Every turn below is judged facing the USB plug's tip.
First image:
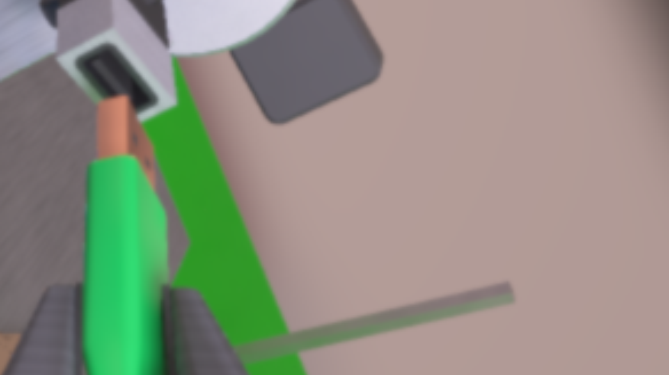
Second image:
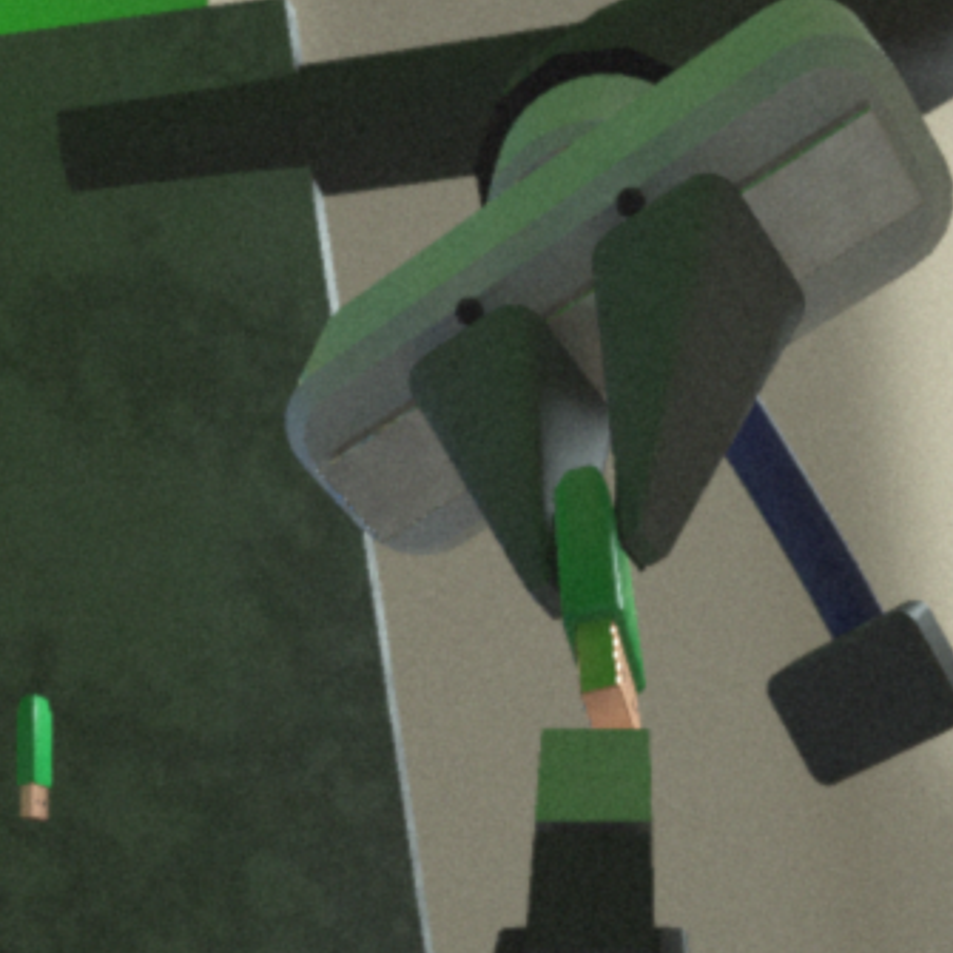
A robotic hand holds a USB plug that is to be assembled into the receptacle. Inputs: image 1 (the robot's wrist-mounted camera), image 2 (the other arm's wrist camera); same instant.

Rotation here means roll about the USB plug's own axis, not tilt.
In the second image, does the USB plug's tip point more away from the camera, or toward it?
Toward
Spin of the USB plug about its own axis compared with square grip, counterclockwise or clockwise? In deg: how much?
21° clockwise
